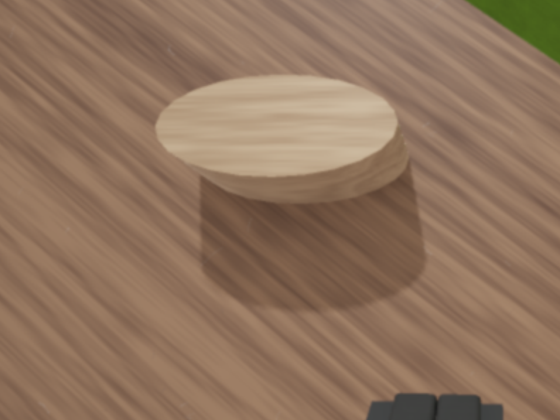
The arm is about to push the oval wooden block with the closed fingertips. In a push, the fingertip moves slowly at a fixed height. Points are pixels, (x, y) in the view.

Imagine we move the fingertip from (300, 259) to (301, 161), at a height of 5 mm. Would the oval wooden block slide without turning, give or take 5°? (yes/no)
yes
